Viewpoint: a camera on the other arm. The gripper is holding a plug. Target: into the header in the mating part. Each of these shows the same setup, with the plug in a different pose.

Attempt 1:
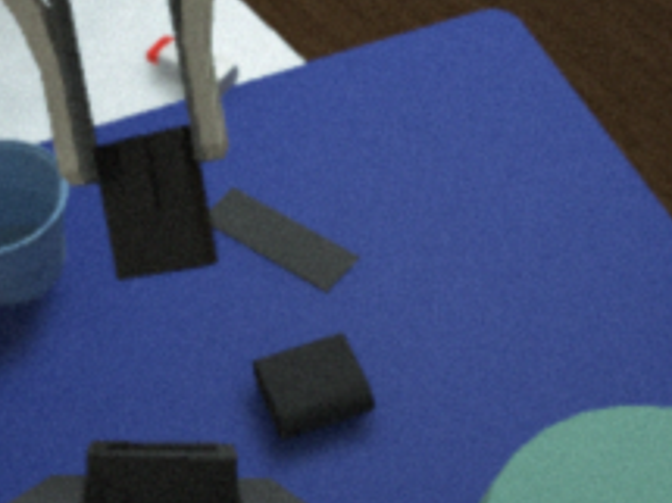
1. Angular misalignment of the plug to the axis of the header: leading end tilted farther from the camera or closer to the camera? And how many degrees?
Farther, 1 deg

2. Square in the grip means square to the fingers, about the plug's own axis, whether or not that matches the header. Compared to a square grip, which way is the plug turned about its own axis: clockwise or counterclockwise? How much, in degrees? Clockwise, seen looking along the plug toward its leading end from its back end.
Clockwise, 25 deg

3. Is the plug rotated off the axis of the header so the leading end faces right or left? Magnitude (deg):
Right, 12 deg

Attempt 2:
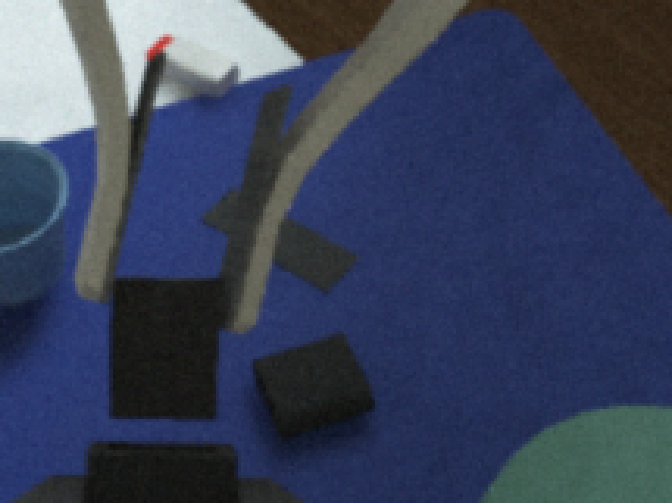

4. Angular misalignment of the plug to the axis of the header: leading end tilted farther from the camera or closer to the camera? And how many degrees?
0 deg

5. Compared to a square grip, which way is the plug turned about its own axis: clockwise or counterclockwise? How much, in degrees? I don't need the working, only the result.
Clockwise, 9 deg

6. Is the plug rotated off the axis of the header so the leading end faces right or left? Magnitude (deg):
0 deg

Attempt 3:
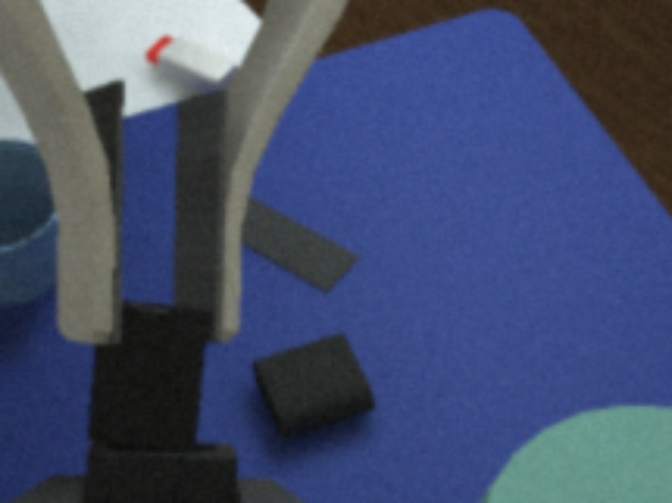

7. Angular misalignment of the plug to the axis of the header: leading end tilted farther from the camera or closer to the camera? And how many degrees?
Farther, 6 deg

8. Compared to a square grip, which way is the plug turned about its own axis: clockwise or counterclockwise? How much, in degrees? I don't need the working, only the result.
Clockwise, 31 deg

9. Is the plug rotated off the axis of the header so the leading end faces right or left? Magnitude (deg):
Left, 4 deg

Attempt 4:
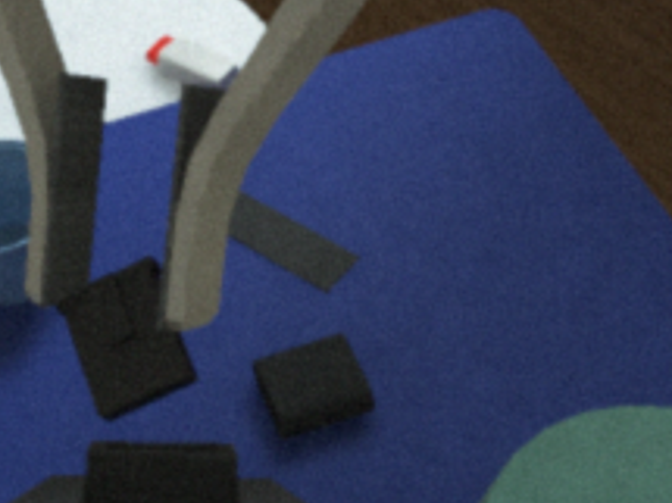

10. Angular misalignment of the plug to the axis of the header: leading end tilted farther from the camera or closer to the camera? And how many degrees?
Closer, 27 deg

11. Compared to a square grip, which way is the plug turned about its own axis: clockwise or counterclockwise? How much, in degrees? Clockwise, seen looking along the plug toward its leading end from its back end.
Counterclockwise, 1 deg

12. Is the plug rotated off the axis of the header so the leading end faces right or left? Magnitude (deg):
Right, 20 deg

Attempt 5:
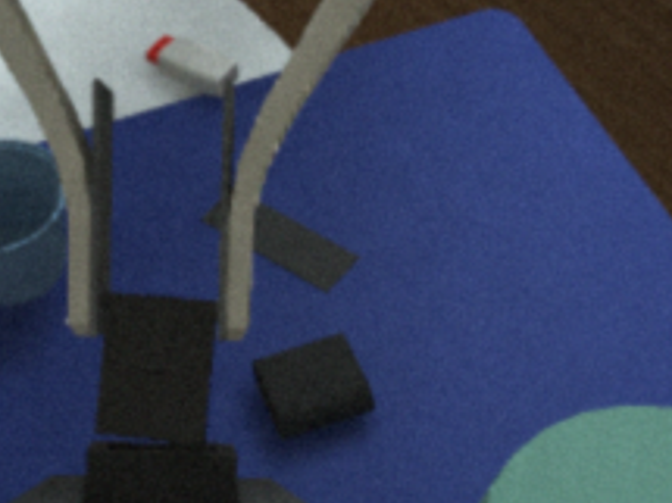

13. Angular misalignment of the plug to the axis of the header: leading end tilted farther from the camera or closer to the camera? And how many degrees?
Closer, 10 deg

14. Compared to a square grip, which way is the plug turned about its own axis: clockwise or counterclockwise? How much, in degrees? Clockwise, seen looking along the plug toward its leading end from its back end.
0 deg

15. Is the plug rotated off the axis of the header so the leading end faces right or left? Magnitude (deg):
Left, 4 deg

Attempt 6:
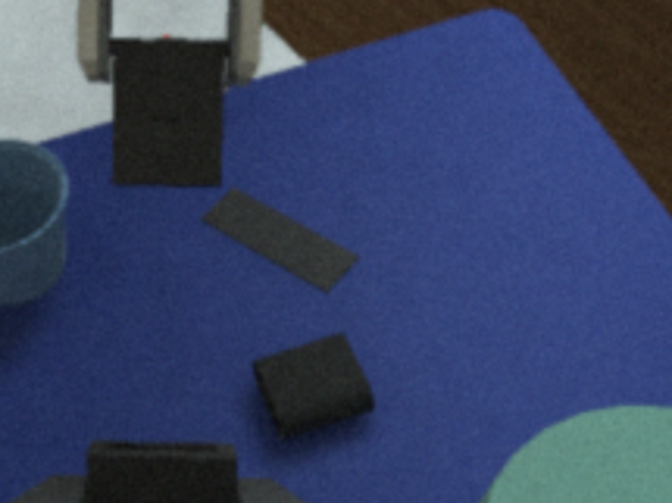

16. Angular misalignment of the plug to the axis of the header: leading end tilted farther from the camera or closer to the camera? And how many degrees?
0 deg

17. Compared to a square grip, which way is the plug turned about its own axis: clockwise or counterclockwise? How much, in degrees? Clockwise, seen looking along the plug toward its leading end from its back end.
0 deg

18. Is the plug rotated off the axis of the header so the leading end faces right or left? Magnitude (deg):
0 deg

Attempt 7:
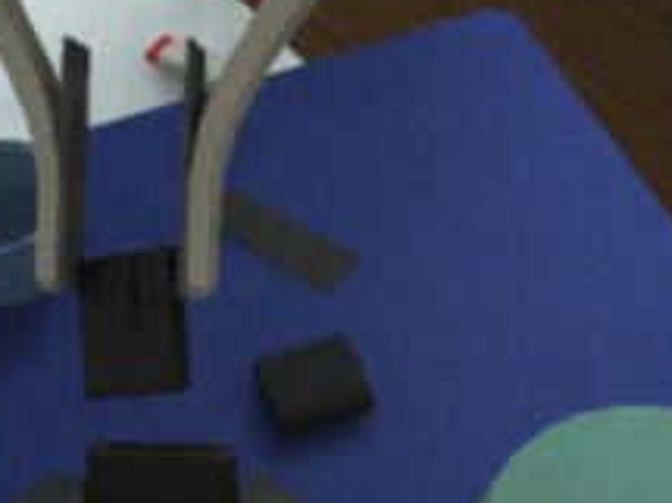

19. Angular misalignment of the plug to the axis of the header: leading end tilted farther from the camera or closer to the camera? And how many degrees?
Closer, 10 deg

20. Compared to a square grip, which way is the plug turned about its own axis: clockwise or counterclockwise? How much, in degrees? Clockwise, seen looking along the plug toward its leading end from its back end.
Clockwise, 22 deg

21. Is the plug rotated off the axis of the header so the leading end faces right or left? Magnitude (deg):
Right, 5 deg

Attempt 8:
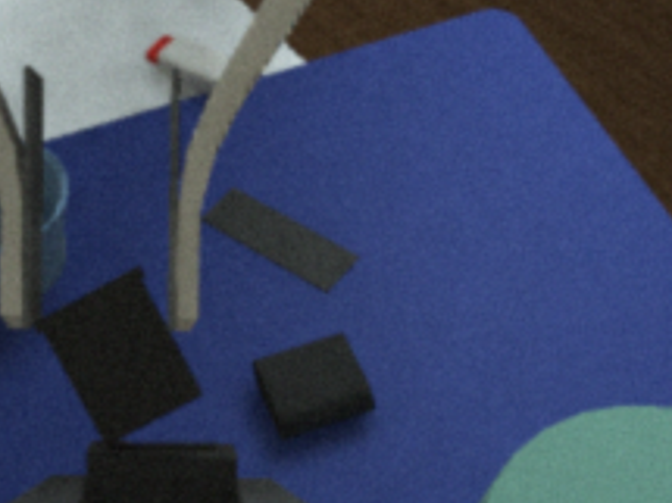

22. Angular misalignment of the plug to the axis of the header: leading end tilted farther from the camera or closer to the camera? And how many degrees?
0 deg

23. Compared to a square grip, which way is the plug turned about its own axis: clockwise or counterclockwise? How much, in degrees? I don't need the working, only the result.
0 deg

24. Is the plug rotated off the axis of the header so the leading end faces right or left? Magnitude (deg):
Right, 29 deg
